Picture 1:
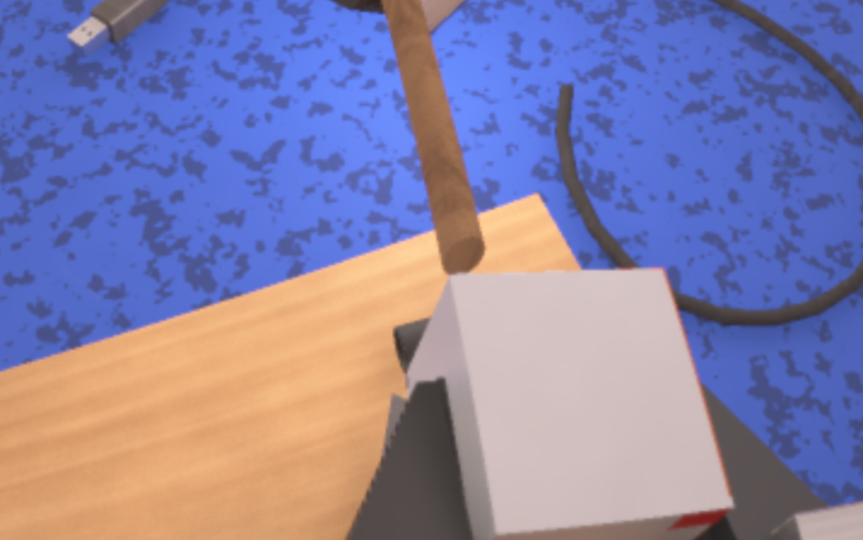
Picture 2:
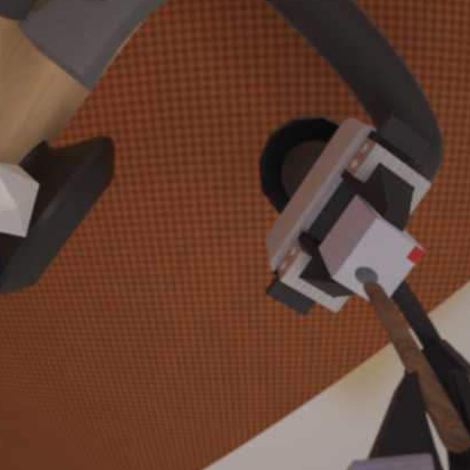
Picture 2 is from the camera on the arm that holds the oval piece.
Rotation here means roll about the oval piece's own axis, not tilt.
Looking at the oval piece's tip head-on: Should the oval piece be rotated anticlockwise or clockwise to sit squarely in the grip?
Clockwise

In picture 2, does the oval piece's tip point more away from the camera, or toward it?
Away
